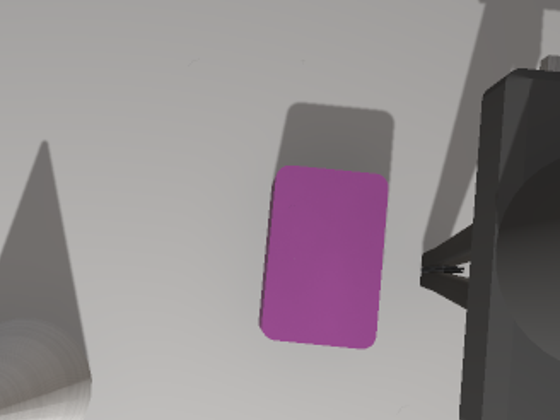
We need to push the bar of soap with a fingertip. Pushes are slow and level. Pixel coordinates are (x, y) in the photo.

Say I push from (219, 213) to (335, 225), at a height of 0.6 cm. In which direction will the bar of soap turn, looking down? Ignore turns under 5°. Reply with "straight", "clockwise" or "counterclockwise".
clockwise

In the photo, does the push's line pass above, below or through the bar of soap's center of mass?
Above it

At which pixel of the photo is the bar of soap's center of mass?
(321, 257)

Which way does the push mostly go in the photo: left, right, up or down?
right
